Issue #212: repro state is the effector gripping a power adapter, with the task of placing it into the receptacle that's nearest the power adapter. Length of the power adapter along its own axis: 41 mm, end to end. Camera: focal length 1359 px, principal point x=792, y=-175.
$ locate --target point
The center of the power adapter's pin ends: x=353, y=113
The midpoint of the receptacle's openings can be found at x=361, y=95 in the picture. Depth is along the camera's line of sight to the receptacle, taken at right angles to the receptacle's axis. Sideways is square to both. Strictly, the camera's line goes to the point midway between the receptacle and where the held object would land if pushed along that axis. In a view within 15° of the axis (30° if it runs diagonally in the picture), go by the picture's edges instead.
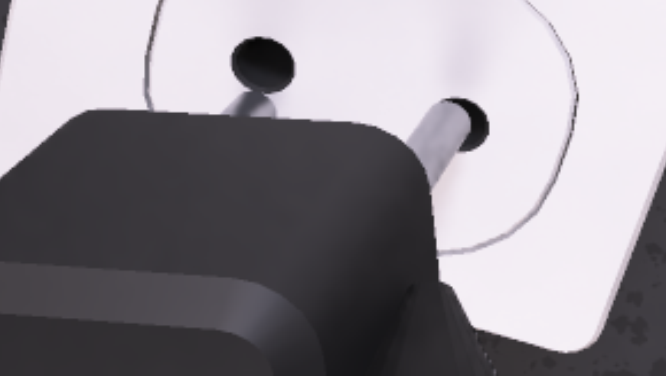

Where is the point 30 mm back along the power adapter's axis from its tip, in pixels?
x=183, y=323
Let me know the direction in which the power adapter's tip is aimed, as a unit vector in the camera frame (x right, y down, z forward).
[0.11, -0.32, 0.94]
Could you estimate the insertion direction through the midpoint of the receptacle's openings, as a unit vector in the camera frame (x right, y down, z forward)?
[0.00, -0.33, 0.95]
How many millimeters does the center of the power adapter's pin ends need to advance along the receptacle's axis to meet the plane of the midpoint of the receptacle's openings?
1 mm
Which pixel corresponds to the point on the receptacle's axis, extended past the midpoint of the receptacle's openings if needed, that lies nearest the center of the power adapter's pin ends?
x=356, y=103
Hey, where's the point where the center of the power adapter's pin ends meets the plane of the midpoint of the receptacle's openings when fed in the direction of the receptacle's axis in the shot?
x=357, y=105
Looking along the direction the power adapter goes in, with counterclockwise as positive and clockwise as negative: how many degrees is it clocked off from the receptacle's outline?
20°
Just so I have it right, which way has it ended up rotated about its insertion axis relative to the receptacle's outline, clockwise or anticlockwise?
Anticlockwise
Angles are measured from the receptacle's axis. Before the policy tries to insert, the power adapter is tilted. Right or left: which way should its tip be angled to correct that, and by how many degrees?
Left, 6 degrees
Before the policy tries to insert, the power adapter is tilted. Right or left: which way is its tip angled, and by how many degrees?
Right, 6 degrees
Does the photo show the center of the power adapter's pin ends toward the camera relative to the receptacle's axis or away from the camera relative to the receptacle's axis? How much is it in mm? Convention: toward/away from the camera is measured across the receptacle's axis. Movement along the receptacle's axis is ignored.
away, 1 mm
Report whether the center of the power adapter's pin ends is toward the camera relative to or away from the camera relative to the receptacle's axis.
away
